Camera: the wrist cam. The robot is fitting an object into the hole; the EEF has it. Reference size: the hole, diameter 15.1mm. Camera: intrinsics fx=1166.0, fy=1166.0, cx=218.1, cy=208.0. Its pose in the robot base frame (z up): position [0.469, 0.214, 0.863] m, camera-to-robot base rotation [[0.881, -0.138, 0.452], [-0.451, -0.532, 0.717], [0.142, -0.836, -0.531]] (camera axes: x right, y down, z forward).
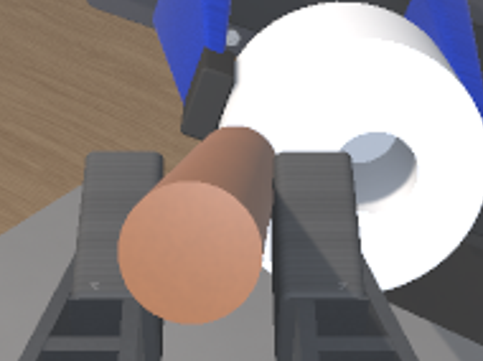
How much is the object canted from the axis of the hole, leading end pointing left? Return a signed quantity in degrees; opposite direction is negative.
-1

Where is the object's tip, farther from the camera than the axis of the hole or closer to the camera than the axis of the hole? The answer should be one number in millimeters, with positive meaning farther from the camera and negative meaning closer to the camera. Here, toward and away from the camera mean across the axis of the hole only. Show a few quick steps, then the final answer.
Leading end at (235, 168), hole at (374, 173)
Gap along the axis ≈ 19.3 mm
Pushed straight in, it lands at (235, 129)
Its miss has a component of 66.2 px closer to the camera
Scale that way ≈ 5.46 px/mm
Offset = 66.2 / 5.46 = 12.1 mm
Answer: -12.1

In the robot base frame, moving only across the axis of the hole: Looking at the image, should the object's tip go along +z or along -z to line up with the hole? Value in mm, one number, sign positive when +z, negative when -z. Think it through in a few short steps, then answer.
Move right ≈ 22.3 mm, along [0.85, -0.41, 0.32]
Move farther from the camera ≈ 12.1 mm, along [0.20, -0.31, -0.93]
z: 22.3 × 0.32 + 12.1 × -0.93 = -4.1 mm
Answer: -4.1

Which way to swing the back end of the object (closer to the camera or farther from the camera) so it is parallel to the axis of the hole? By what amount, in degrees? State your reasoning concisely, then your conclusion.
Leading end at (235, 168)
50 mm back along its center line: (211, 213)
If it were straight, that would be at (235, 314)
The difference has a component of 98.3 px closer to the camera
At about 7.92 px/mm, that's 98.3 / 7.92 = 12.4 mm
Its back end leans asin(12.4 / 50) = 14° that way, so its leading end points farther from the camera
Answer: farther, 14°

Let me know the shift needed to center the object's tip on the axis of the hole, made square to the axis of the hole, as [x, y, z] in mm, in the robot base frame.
[21.5, -13.0, -4.1]

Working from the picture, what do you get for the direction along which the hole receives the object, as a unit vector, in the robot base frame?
[0.48, 0.86, -0.18]

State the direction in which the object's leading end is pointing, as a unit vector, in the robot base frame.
[0.53, 0.75, -0.40]
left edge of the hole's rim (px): (331, 180)
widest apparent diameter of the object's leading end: 86 px
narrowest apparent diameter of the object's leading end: 84 px
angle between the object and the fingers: 39°
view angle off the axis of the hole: 21°
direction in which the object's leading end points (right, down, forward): [0.07, -0.14, 0.99]
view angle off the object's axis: 7°
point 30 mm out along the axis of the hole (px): (396, 242)
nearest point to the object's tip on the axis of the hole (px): (388, 215)
